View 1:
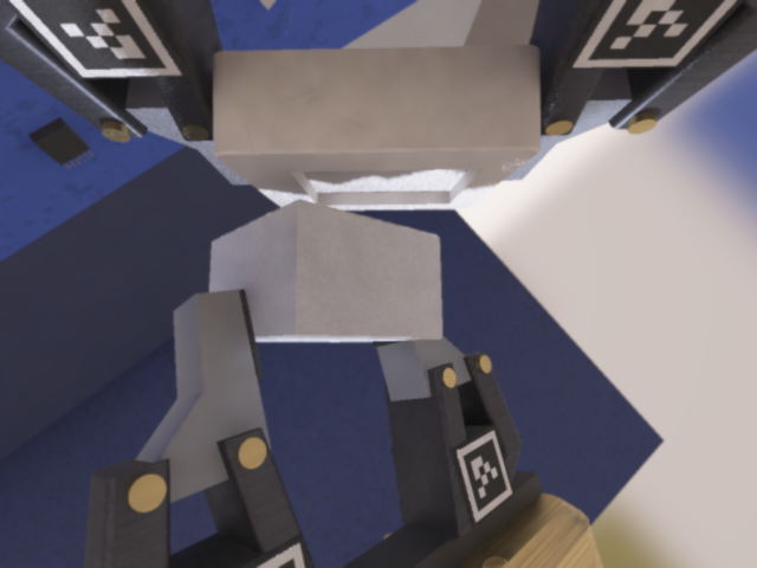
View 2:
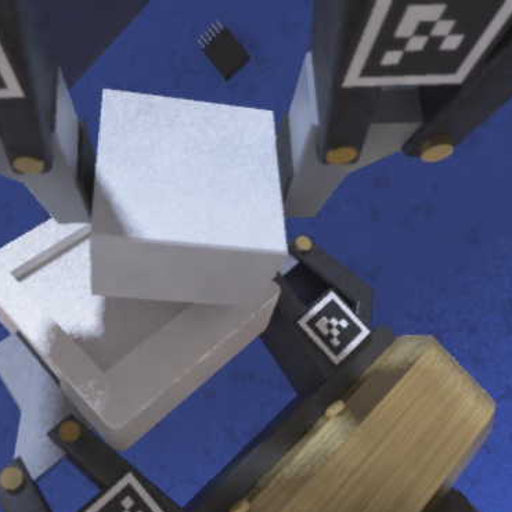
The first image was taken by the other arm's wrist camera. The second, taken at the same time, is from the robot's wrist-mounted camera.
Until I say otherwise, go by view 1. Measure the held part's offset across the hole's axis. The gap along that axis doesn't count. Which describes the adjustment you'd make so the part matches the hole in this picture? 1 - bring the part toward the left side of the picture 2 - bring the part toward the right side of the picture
2
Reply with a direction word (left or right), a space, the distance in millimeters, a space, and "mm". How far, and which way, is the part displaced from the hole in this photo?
left 14.0 mm
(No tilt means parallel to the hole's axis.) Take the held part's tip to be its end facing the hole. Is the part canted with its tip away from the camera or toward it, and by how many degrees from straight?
Tip away from the camera, 9°
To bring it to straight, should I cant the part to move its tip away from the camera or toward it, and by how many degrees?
Tip toward the camera, 9°
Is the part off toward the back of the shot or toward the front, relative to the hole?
Toward the front
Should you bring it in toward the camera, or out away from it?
Out away from it
